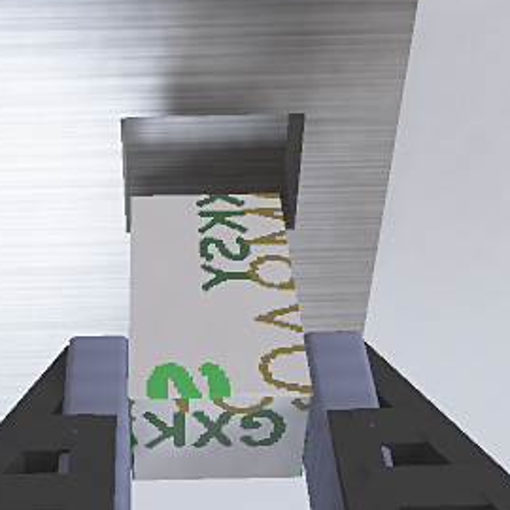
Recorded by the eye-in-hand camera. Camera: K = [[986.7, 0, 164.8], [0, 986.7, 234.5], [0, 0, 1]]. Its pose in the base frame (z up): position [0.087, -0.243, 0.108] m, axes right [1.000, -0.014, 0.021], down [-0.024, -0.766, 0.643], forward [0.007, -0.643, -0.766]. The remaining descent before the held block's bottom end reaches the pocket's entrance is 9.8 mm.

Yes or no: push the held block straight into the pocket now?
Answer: Yes. It's lined up and straight, so push it straight in.

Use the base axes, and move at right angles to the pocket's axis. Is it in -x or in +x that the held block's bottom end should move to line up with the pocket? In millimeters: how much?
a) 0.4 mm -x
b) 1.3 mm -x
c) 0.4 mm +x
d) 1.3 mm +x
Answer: d

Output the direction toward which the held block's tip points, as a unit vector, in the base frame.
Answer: [0.01, 0.00, -1.00]

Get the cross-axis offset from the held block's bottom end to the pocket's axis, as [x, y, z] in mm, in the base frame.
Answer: [1.3, 0.3, 0.0]

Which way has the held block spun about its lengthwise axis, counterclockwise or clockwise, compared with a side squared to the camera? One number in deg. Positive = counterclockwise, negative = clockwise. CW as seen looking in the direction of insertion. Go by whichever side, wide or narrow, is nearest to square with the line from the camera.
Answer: -4

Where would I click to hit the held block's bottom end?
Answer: (204, 236)

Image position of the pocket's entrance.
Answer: (211, 176)

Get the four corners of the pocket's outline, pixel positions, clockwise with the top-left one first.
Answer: (120, 117), (305, 113), (294, 229), (126, 233)

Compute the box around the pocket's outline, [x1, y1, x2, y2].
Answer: [120, 113, 305, 233]

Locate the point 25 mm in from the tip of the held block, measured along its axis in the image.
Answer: (218, 431)

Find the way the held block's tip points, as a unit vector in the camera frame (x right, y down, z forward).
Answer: [-0.01, -0.64, 0.77]

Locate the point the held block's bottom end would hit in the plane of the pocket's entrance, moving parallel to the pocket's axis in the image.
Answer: (199, 178)
